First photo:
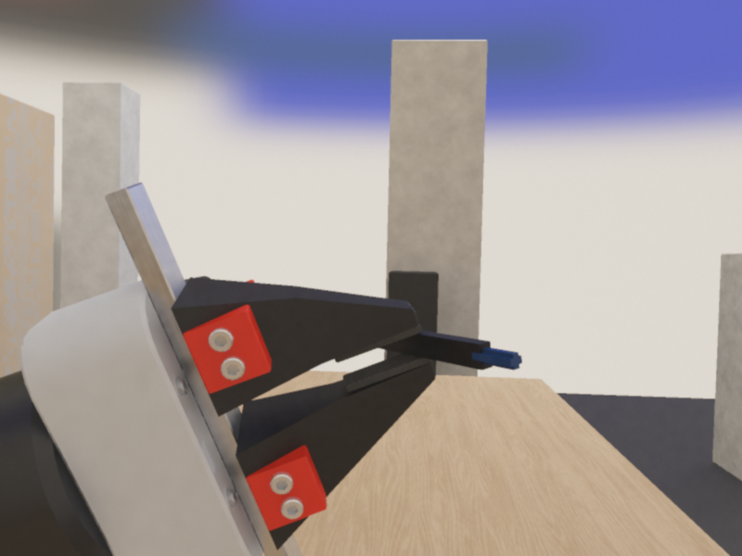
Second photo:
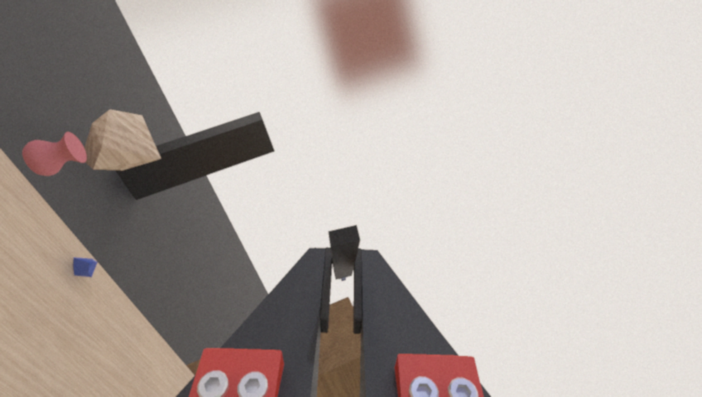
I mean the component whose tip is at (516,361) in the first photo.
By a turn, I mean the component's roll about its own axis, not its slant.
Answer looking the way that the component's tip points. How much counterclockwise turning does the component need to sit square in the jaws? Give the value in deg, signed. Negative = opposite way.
-15

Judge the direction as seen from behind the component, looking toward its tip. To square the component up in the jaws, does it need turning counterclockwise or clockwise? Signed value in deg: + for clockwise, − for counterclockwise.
15
